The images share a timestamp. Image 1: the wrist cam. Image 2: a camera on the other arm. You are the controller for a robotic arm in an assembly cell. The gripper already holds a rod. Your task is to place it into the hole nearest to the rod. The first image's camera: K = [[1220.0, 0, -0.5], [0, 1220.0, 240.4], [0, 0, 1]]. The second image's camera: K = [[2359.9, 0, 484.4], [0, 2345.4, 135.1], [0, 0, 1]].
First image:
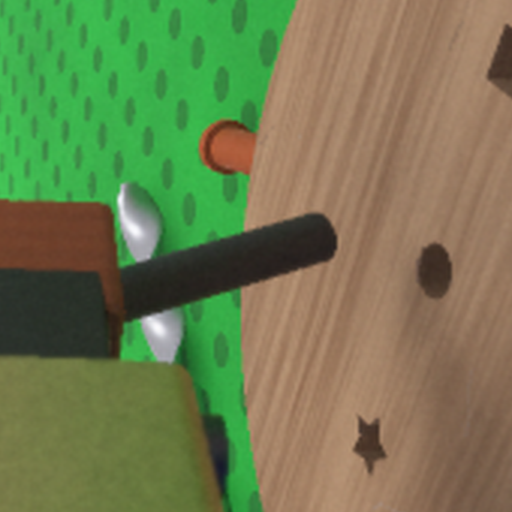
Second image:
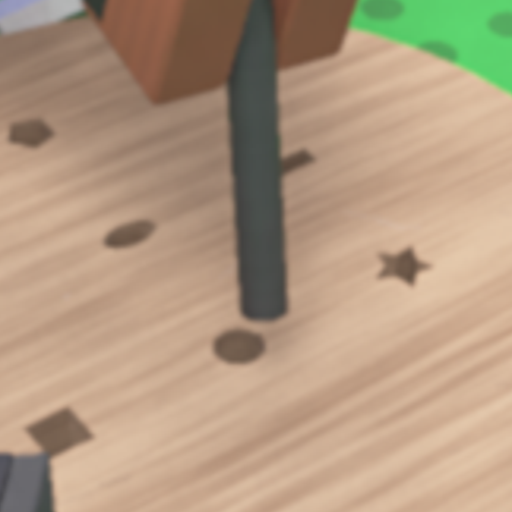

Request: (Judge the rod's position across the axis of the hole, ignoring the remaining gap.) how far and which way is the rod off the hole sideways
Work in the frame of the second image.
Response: 3 mm right
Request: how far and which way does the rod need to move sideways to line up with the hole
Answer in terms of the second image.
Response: 3 mm left
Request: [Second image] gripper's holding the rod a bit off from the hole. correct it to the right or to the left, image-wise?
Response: to the left
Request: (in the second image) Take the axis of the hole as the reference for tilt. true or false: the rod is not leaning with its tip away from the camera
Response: true
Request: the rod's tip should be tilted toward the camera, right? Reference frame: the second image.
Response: no
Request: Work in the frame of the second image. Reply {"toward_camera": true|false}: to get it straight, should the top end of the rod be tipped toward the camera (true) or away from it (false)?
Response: {"toward_camera": true}
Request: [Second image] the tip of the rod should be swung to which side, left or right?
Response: left
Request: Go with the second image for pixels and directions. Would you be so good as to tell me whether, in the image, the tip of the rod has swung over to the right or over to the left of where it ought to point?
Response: It has swung 3° over to the right.
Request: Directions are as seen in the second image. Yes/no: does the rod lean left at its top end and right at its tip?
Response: yes
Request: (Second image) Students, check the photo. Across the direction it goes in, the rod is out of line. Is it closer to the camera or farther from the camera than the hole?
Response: Closer
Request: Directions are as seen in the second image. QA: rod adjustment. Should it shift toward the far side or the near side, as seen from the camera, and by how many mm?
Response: Far side, 5 mm
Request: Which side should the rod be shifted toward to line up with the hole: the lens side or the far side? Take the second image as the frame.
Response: the far side
